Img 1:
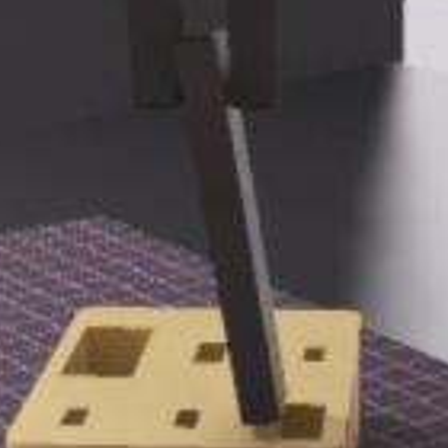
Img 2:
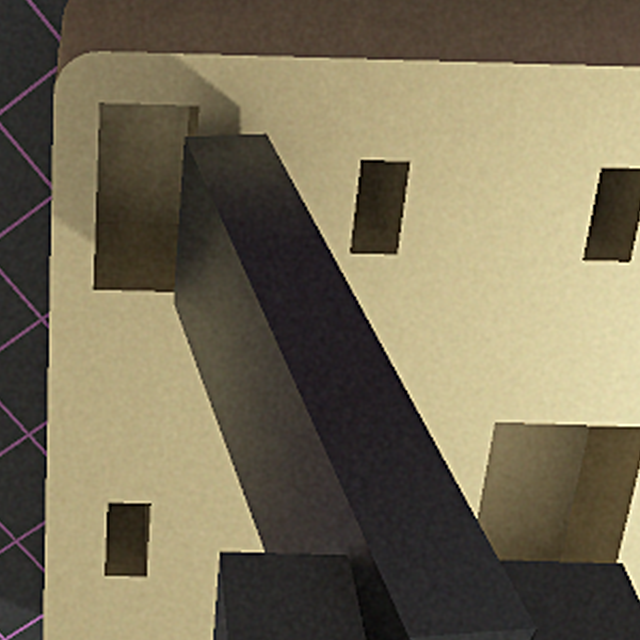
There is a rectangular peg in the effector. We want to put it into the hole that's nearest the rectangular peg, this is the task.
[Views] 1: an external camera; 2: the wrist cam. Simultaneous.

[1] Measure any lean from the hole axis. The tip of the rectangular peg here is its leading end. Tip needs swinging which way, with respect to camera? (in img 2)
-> Away from the camera.
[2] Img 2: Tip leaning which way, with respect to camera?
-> Toward the camera.
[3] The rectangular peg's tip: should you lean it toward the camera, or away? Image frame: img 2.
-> away
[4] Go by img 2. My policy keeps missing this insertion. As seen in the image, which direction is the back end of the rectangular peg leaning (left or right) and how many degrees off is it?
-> Right, 9 degrees
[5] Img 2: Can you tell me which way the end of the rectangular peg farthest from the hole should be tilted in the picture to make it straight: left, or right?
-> Left
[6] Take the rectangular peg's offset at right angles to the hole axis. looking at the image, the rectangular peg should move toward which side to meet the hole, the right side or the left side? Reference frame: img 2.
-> the left side
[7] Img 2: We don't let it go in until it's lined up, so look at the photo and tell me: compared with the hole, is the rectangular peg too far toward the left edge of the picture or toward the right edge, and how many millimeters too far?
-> Toward the right edge, 10.0 mm
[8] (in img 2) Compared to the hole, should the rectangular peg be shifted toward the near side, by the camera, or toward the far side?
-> Toward the near side, 2.7 mm.
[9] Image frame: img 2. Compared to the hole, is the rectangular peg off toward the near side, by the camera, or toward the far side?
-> Toward the far side, 2.7 mm.
